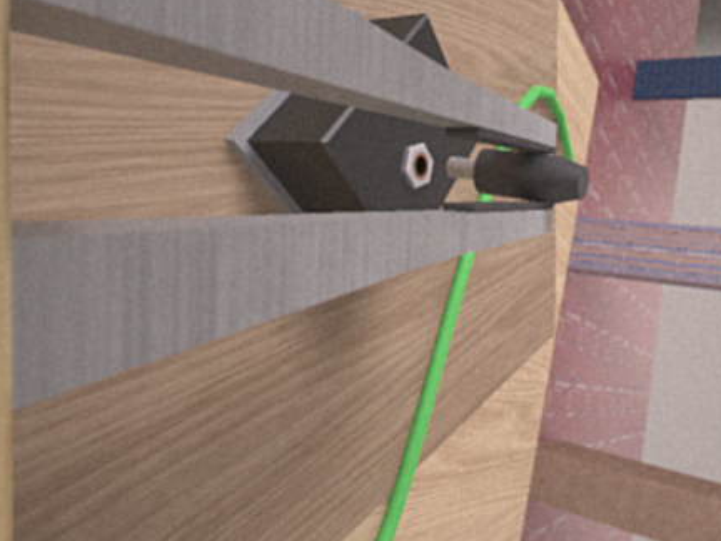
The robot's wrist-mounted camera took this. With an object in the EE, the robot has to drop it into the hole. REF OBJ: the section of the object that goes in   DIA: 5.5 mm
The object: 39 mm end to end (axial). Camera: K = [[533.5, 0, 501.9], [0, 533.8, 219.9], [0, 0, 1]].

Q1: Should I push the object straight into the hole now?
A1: Not yet. Tilt the object's back end 4° toward the top of the picture, pivoting on its tip. Shift the object 0.9 mm further from the camera. Then guide it straight in.
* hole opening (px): (420,165)
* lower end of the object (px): (449,166)
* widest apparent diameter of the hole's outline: 22 px
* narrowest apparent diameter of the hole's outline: 12 px
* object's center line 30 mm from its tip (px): (550,179)
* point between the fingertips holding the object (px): (542,178)
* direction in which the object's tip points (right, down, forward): [-0.89, -0.15, 0.44]
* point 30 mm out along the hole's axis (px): (516,169)
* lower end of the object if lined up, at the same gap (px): (451,166)
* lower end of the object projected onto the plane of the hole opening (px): (419,165)
